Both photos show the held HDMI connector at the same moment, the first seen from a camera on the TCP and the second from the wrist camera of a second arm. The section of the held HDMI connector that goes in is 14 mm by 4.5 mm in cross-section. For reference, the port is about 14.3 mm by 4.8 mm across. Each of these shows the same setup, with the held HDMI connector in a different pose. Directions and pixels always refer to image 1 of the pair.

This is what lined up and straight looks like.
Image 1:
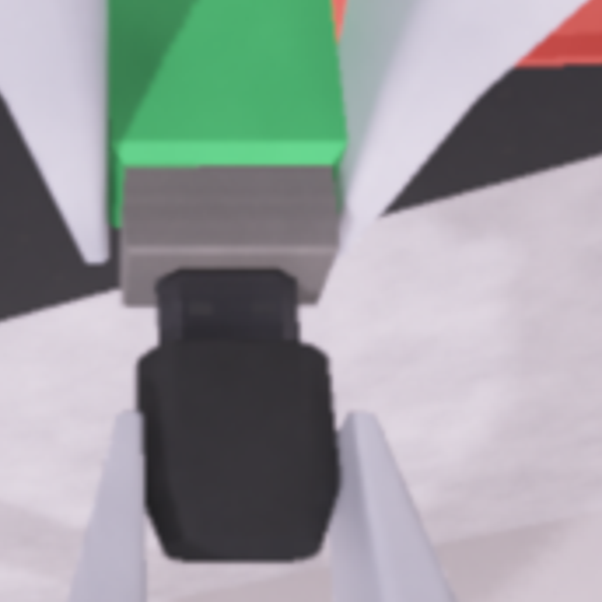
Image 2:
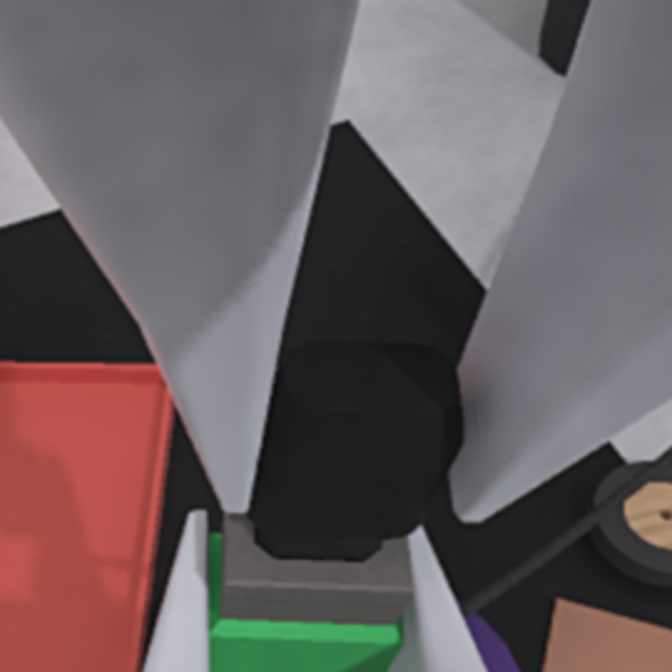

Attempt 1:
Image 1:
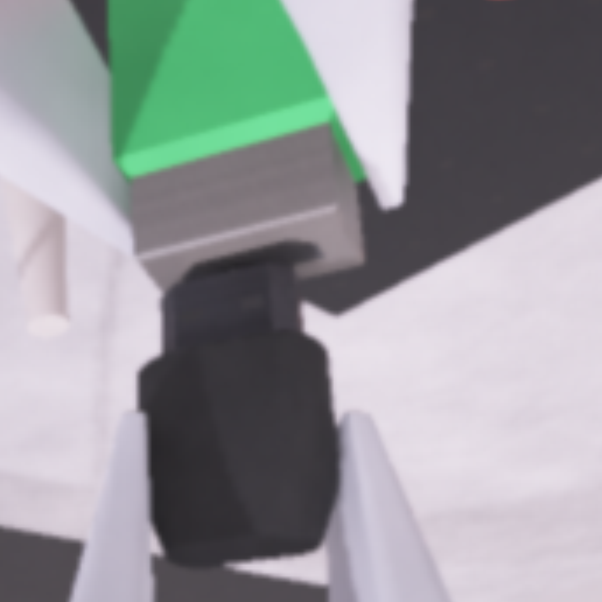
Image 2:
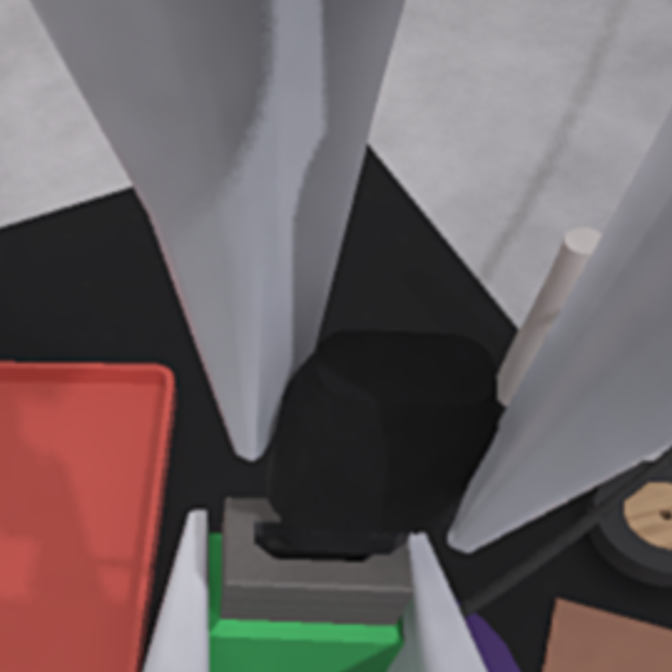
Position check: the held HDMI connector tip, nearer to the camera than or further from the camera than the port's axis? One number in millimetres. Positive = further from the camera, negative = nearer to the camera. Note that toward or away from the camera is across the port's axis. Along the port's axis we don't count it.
0.7
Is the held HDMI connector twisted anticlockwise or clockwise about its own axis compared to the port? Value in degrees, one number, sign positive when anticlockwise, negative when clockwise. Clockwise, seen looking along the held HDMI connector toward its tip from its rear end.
-1
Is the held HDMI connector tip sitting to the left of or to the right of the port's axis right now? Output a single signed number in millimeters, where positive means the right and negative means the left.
-2.4

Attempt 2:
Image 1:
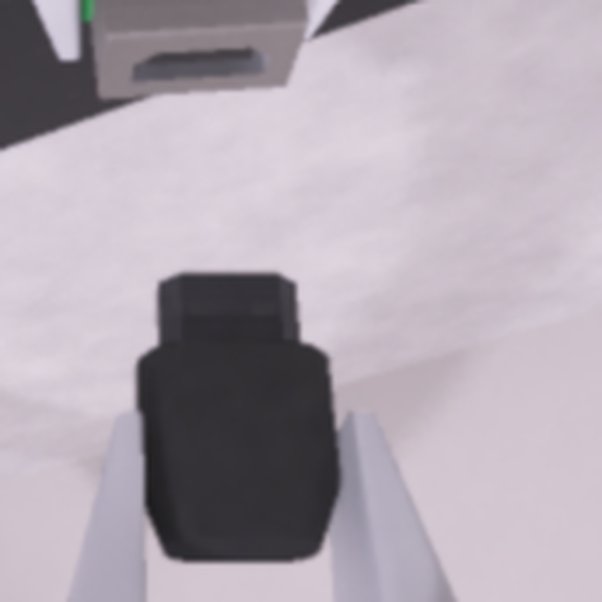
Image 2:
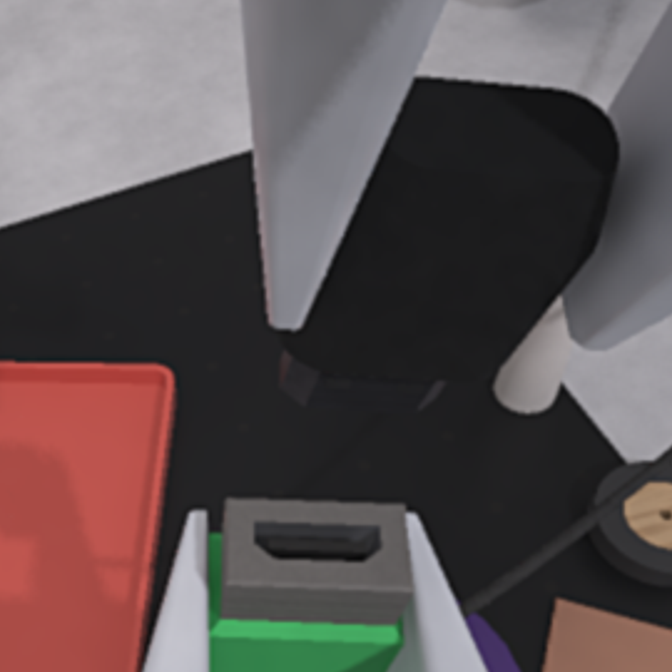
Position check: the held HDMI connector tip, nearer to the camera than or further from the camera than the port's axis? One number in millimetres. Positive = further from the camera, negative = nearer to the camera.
2.4
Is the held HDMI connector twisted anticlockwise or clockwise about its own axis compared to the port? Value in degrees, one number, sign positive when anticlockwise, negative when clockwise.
1
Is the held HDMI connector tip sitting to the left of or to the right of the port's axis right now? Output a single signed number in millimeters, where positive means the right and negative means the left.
-0.4

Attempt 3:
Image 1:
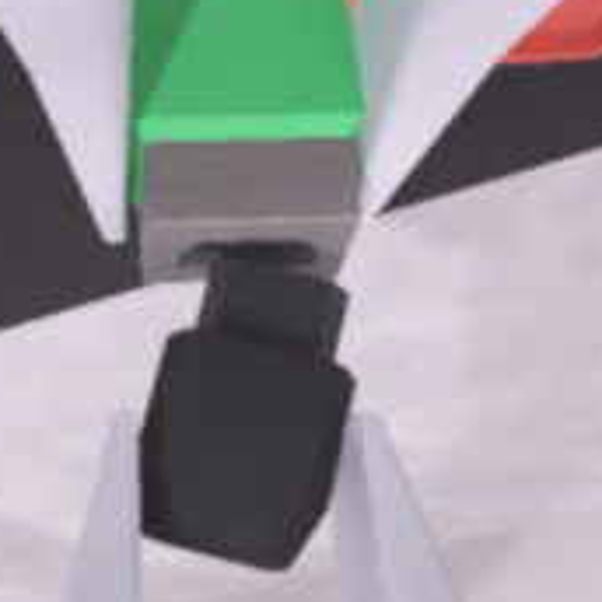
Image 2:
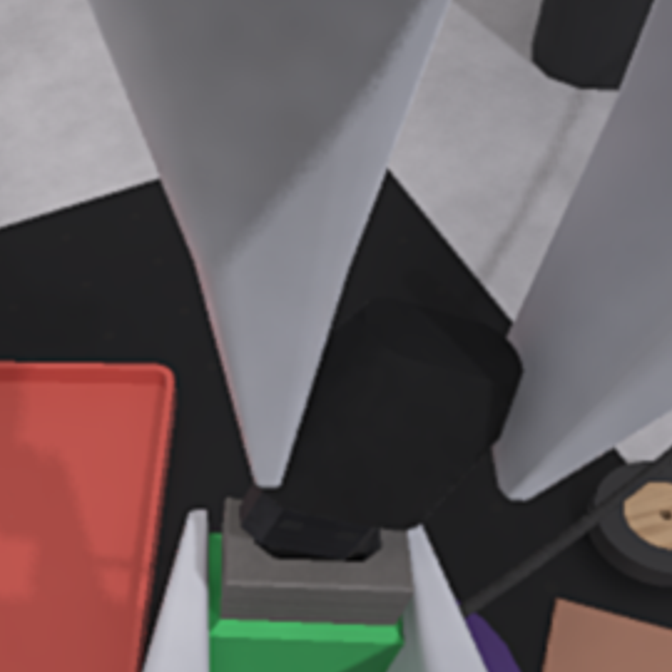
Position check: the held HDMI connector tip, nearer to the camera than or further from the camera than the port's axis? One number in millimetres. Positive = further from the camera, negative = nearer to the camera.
-1.0
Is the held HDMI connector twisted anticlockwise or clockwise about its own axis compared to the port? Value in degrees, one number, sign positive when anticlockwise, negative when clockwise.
1
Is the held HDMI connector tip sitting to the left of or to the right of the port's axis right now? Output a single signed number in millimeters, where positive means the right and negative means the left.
2.9

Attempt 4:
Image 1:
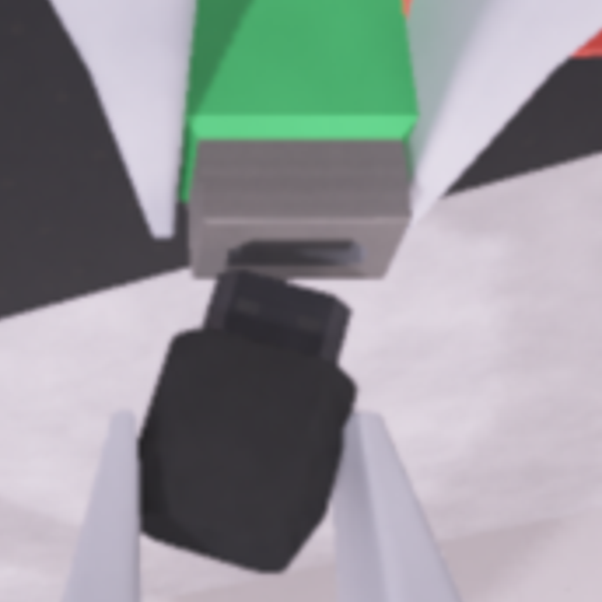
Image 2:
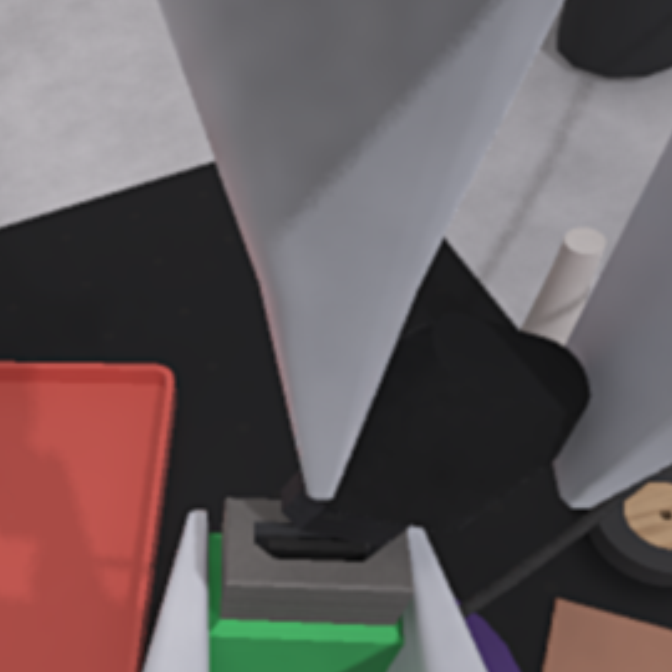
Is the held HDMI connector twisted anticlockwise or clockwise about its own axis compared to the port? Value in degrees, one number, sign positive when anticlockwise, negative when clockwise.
0
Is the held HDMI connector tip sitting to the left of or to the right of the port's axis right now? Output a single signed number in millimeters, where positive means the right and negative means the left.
-1.6

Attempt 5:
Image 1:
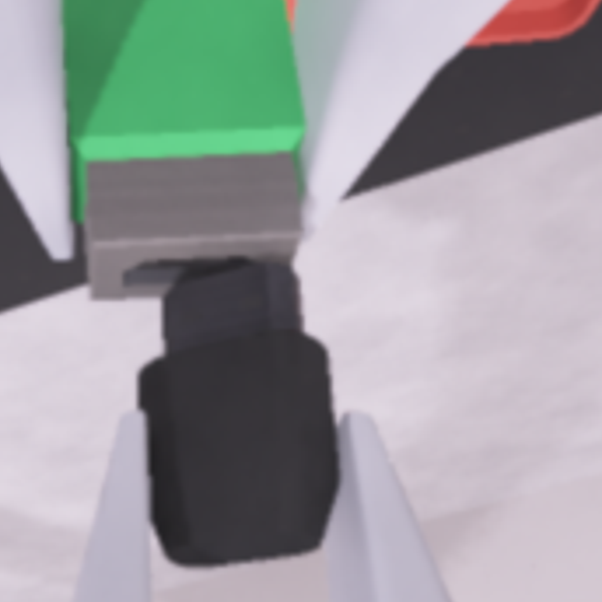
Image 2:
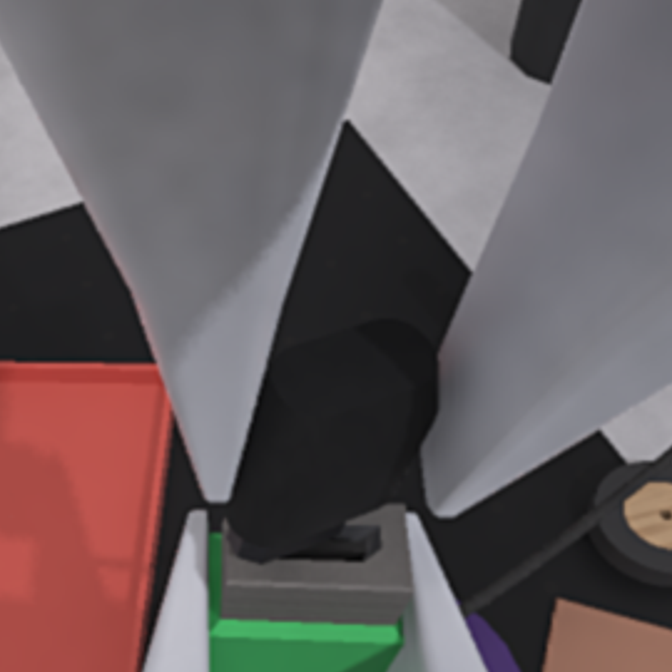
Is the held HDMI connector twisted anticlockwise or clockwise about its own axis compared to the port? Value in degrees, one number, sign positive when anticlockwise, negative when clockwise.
27
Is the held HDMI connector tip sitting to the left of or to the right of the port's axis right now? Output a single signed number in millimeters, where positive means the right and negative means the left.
3.2
